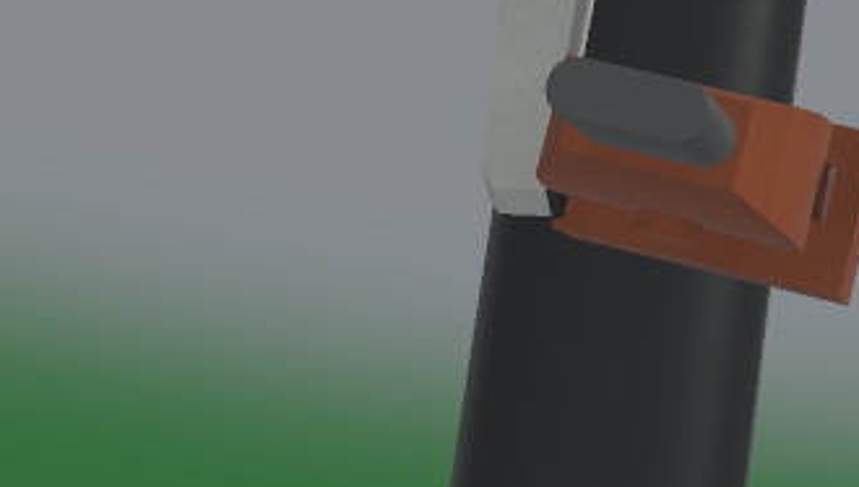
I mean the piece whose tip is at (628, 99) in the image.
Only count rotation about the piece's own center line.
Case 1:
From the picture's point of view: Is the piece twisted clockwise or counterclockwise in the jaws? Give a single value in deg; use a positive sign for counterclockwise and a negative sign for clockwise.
-10
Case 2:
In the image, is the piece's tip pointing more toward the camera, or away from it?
Toward
